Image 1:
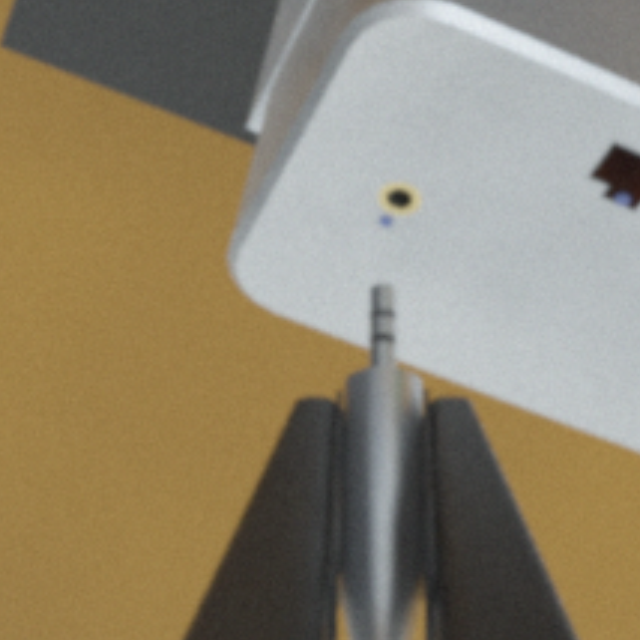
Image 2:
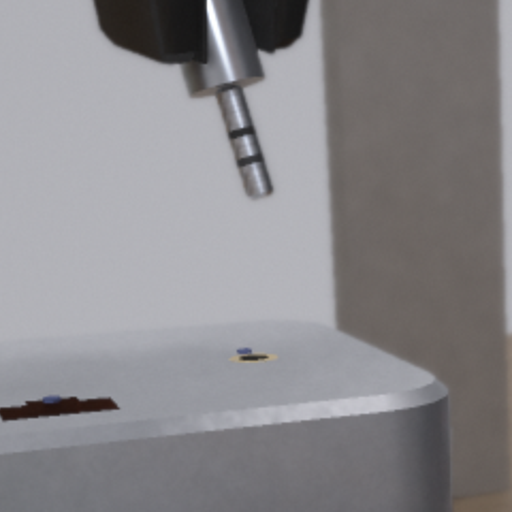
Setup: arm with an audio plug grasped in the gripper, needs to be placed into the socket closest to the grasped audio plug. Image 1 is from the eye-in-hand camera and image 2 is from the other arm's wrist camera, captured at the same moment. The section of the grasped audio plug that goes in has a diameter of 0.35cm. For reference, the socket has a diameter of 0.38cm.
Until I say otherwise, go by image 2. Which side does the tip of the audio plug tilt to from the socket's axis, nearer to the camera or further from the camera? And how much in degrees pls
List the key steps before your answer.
If it were straight, the audio plug would be seen about 86° from end-on
It's seen about 93° from end-on
Its rear end leans 93 - 86 = 7° further from the camera, so its tip points nearer to the camera
=> nearer, 7°
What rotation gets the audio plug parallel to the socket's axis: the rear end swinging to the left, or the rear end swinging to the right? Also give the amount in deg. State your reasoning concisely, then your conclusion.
Tip at (261, 197)
20 mm back along its center line: (212, 39)
If it were straight, that would be at (251, 32)
The difference has a component of 39.6 px to the left
At about 8.34 px/mm, that's 39.6 / 8.34 = 4.7 mm
Its rear end leans asin(4.7 / 20) = 14° that way, so its tip points to the right
=> right, 14°
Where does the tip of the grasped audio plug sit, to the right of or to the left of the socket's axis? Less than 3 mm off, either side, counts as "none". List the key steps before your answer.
Tip at (261, 197), socket at (253, 358)
Gap along the axis ≈ 20.7 mm
Pushed straight in, it lands at (271, 360)
Its miss has a component of 17.5 px to the right
Scale that way ≈ 7.91 px/mm
Offset = 17.5 / 7.91 = 2.2 mm
=> none
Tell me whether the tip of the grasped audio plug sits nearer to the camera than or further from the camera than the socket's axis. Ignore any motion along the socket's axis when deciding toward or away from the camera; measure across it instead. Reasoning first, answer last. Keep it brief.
Image 2: tip at (261, 197), socket at (253, 358)
Image 1: tip at (382, 287), socket at (399, 198)
Let g be the gap along the axis, d the offset away from image 2's camera, and s the offset to the right in image 2
s ≈ 2.2 mm
In image 2 it looks 20.0 mm out along the axis: 0.98 g + 0.17 d = 20.0
In image 1 it looks -0.5 mm across the axis (right is positive): -0.54 d - 0.84 s = -0.5
Solving: g = 20.8 mm, d = -2.5 mm
=> nearer
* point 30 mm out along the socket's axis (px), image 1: (376, 357)
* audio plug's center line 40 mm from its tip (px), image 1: (381, 583)
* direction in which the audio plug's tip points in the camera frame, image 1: [0.06, -0.84, 0.53]
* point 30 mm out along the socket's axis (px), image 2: (239, 122)
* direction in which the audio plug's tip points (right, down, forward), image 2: [0.27, 0.95, 0.16]
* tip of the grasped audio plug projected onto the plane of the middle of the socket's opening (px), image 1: (398, 181)
